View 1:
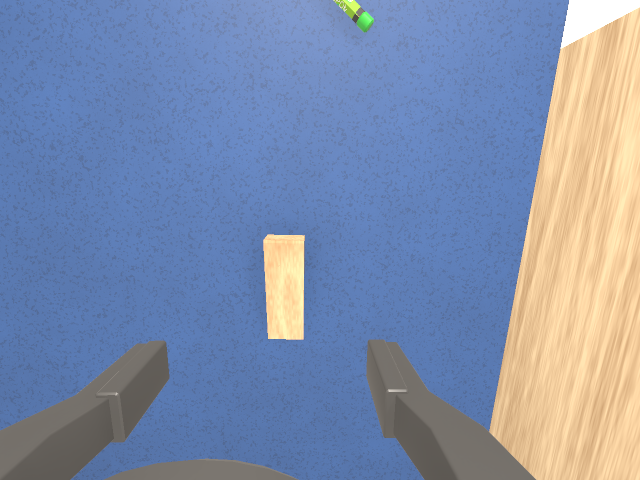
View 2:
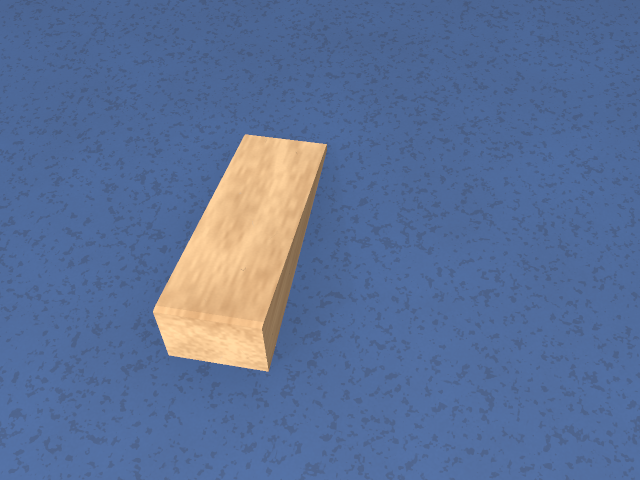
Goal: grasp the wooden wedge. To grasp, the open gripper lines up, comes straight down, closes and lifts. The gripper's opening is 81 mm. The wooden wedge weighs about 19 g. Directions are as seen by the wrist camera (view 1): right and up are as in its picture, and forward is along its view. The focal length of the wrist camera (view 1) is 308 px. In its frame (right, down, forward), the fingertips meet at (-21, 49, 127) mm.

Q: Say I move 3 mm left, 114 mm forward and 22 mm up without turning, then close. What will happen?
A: It's held firmly, and lifts cleanly.
